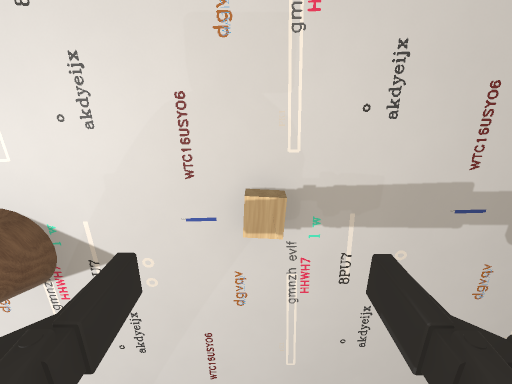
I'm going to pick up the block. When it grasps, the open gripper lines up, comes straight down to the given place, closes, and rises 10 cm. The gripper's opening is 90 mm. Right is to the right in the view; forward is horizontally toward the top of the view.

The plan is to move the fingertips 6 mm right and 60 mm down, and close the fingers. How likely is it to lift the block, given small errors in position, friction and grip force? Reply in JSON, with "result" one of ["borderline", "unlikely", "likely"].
{"result": "likely"}

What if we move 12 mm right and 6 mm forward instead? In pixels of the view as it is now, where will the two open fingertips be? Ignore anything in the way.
[170, 259] and [402, 260]

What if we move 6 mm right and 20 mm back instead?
[160, 313] and [375, 314]

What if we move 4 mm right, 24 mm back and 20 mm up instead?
[137, 366] and [395, 367]

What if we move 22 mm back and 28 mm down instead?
[169, 274] and [340, 275]
